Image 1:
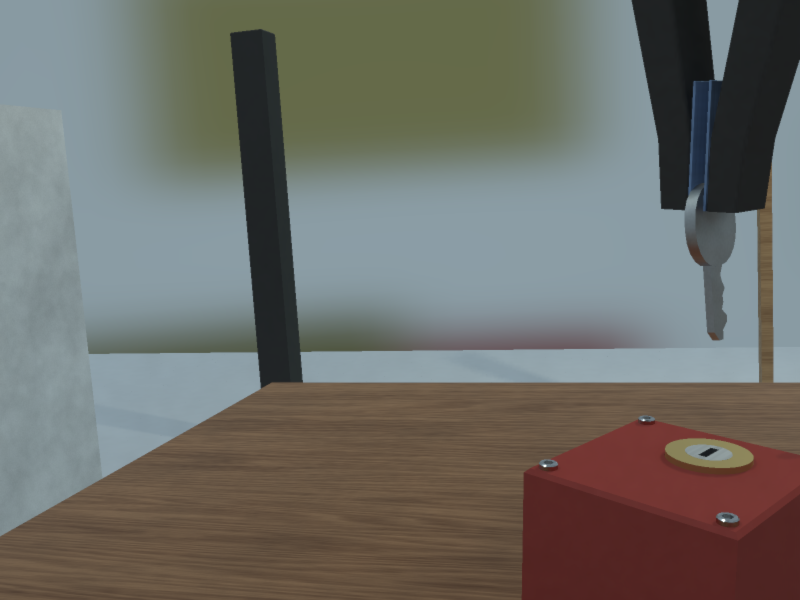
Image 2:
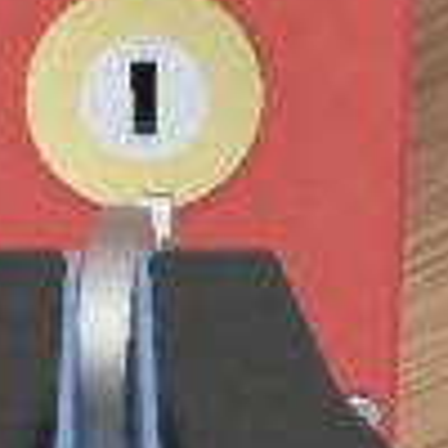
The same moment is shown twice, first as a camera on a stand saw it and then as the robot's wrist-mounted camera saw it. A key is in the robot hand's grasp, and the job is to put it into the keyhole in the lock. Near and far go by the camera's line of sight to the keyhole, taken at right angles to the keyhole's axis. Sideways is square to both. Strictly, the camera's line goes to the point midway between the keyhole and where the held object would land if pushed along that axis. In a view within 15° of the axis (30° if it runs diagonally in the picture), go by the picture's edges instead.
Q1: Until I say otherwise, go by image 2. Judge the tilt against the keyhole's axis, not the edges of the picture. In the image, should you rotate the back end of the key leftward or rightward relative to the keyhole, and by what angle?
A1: Rightward, 7°

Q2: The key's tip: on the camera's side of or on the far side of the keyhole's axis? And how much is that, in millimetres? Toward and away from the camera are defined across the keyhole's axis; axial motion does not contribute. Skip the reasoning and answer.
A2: Far side, 0.4 mm

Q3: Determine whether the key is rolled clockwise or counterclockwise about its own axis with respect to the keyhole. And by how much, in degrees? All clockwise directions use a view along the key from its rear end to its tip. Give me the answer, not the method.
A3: Clockwise, 2 deg
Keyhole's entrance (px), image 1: [708, 452]
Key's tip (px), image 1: [718, 339]
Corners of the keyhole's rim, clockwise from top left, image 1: [697, 455], [710, 447], [719, 450], [706, 457]
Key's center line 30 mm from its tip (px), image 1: [712, 244]
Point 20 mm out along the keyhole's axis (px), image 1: [712, 392]
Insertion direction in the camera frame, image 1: [0.01, 0.98, 0.18]
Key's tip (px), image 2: [163, 215]
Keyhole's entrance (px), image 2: [143, 99]
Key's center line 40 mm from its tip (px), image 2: [113, 398]
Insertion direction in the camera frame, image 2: [0.00, -0.42, 0.91]
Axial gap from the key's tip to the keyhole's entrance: 37.5 mm
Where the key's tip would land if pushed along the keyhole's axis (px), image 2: [153, 102]
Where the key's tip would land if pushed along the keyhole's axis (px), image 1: [711, 453]

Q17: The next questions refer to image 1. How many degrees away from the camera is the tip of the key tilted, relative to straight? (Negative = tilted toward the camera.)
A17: -3°

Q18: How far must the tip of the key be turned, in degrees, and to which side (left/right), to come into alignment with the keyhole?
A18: 6 degrees, left

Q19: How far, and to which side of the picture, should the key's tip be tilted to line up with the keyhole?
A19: 6° to the left
